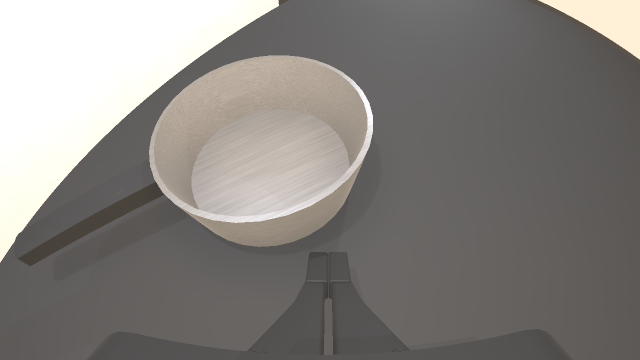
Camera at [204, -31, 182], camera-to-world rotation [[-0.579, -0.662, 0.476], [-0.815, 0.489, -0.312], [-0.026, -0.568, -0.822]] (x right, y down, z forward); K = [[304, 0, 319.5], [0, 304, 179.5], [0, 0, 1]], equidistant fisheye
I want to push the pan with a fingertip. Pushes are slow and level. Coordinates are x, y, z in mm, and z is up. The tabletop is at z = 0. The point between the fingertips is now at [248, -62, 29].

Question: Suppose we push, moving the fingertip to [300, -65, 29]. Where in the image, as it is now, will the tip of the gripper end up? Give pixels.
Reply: [280, 190]

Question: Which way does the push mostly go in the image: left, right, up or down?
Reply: up

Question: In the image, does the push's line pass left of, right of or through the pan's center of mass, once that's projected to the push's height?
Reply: Through it

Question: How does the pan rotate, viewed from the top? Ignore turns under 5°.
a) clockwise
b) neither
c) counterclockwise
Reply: b
